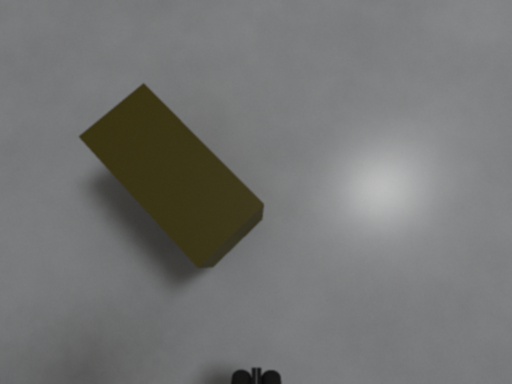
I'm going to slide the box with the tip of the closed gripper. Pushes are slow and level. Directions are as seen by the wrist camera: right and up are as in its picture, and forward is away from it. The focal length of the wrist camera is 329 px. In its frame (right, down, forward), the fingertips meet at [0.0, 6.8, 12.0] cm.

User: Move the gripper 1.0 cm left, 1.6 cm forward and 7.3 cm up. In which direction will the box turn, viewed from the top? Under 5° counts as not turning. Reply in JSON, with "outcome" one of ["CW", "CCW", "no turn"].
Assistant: {"outcome": "CCW"}

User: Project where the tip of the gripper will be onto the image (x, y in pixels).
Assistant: [231, 179]

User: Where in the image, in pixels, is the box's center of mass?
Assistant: [181, 182]

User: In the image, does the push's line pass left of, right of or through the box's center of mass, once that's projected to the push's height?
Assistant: Right of it

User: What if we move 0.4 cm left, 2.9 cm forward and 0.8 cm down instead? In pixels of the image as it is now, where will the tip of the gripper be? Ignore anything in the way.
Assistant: [247, 359]
